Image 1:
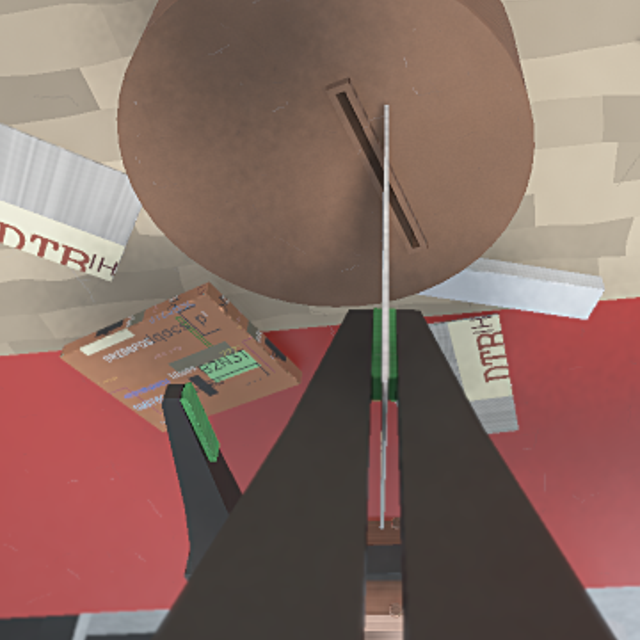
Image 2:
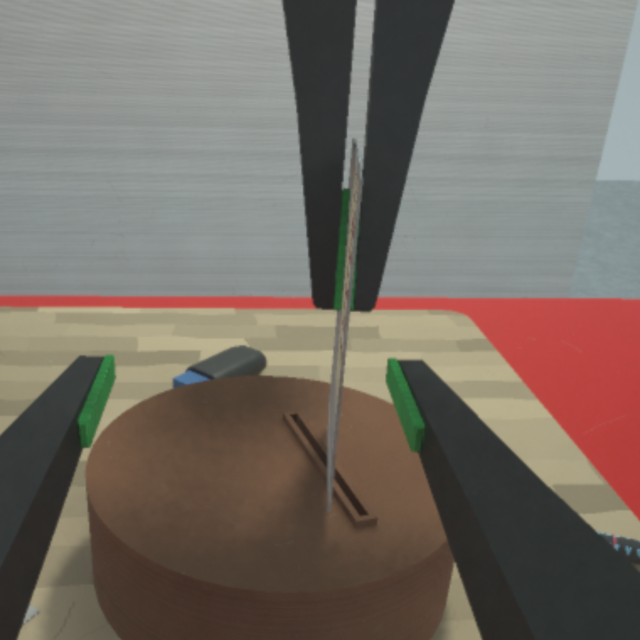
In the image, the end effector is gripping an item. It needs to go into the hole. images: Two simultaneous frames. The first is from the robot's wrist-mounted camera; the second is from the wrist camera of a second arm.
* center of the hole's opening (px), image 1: (381,177)
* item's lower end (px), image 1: (385,192)
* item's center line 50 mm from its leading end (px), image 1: (384,328)
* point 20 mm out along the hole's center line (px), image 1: (381,224)
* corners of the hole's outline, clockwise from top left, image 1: (335,94), (344,90), (420,246), (412,248)
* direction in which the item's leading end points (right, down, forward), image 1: [0.01, -0.74, 0.67]
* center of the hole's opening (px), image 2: (325,459)
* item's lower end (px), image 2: (329,455)
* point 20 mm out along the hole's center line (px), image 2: (330,400)
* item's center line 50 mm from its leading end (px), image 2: (344,295)
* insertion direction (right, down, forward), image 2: [-0.03, 0.90, 0.44]
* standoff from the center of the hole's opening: 3.1 mm
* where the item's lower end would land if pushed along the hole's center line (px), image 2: (328,464)
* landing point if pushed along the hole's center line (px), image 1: (385,185)
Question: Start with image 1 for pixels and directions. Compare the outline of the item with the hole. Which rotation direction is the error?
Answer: Clockwise
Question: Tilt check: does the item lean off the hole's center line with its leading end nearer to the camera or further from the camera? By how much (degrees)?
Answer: 0°
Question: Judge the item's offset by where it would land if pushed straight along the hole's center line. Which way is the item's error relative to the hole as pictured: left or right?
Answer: Right
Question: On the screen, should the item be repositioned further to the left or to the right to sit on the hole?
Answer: It should be repositioned further to the left.
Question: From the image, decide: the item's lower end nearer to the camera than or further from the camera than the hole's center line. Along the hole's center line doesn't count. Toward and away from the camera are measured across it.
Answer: further
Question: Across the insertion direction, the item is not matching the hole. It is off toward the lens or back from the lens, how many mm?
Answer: Back from the lens, 2.6 mm.
